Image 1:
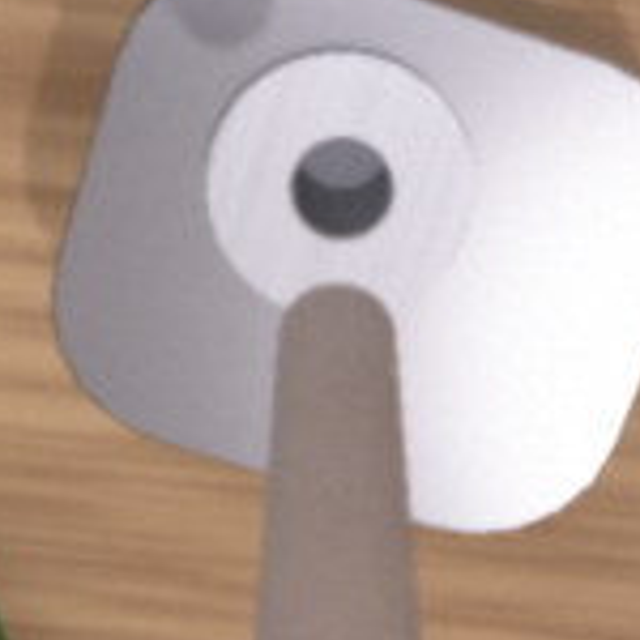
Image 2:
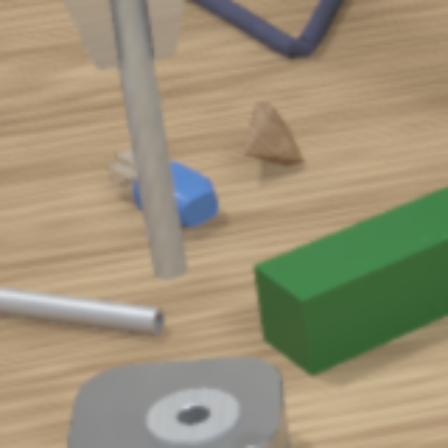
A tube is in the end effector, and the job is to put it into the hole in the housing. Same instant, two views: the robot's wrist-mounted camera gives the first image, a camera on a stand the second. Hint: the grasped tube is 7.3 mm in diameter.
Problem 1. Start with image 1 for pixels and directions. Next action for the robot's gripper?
It's lined up and straight, so push it straight in.
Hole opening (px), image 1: [341, 189]
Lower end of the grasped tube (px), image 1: [337, 340]
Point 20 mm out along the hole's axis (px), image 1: [340, 259]
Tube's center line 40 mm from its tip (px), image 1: [337, 610]
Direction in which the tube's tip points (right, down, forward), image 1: [-0.02, -0.41, 0.91]
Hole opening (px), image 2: [193, 414]
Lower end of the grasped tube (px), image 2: [170, 270]
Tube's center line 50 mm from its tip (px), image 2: [135, 63]
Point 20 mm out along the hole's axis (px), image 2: [181, 341]
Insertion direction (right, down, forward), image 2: [0.00, 0.84, 0.54]
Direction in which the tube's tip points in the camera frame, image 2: [0.01, 0.84, 0.54]
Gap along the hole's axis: 38 mm
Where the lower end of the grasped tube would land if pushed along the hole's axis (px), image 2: [193, 414]
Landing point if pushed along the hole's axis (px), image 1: [340, 190]
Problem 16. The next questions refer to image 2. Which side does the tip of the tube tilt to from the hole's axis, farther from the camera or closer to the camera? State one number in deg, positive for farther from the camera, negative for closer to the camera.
0.0
